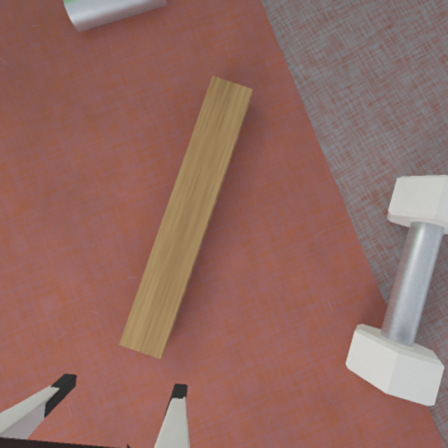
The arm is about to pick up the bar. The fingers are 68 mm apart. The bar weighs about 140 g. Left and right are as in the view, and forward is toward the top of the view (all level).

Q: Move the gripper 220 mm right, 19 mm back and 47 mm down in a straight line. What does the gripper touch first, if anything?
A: The dumbbell
